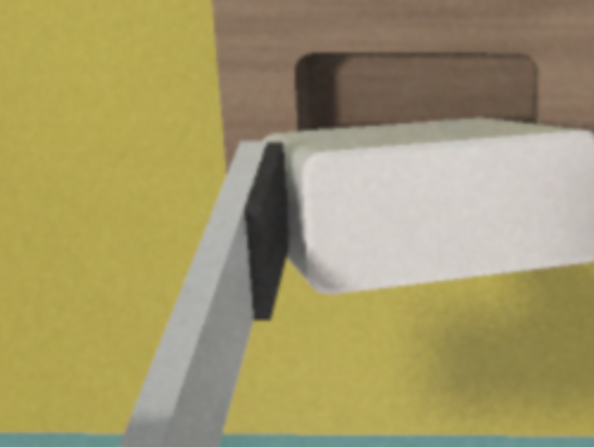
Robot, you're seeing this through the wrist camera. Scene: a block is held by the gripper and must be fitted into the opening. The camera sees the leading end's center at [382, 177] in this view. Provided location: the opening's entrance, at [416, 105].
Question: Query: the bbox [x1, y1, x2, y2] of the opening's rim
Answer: [293, 52, 539, 156]
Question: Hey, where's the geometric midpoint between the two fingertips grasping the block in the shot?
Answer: [443, 191]
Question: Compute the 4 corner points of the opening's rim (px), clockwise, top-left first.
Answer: [293, 52], [539, 53], [536, 156], [298, 155]
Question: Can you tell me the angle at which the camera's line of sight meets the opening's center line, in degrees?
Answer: 24 deg
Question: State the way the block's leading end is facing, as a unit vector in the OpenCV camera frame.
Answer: [-0.30, 0.04, 0.95]
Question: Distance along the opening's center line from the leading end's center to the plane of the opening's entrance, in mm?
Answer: 11.4 mm
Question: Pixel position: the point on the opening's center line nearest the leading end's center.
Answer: [413, 134]
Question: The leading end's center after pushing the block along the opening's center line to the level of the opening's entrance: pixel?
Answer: [387, 145]
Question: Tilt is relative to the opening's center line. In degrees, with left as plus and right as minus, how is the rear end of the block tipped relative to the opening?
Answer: -15°
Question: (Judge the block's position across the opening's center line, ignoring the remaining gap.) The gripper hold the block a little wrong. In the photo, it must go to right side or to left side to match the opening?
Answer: Right side
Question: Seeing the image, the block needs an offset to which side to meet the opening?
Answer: The right
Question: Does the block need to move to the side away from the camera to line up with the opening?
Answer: No
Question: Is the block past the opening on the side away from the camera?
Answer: Yes
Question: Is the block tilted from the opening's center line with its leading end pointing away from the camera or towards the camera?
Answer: away
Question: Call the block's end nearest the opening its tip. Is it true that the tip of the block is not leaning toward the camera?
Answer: Yes
